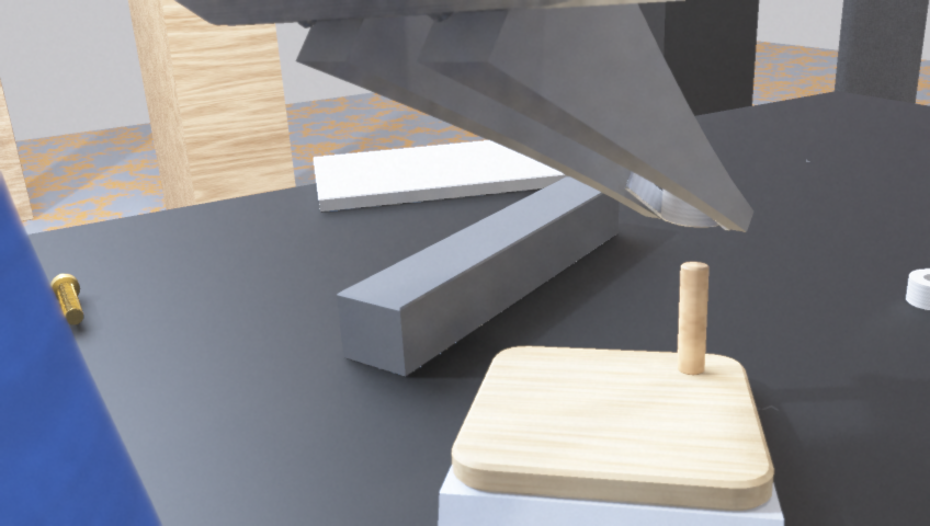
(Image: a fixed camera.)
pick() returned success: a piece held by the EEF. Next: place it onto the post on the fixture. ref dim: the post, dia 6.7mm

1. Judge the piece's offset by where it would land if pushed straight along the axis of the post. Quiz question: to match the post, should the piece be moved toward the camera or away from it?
Away from it

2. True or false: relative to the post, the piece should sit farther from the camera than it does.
True

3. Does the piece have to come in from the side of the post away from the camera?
No

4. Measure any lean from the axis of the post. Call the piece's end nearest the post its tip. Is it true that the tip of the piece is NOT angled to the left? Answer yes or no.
no

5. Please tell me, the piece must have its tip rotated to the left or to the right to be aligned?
To the right.

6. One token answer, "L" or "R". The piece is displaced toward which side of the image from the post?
L

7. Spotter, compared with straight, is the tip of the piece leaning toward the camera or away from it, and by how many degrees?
Away from the camera, 5°

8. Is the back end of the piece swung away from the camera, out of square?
No
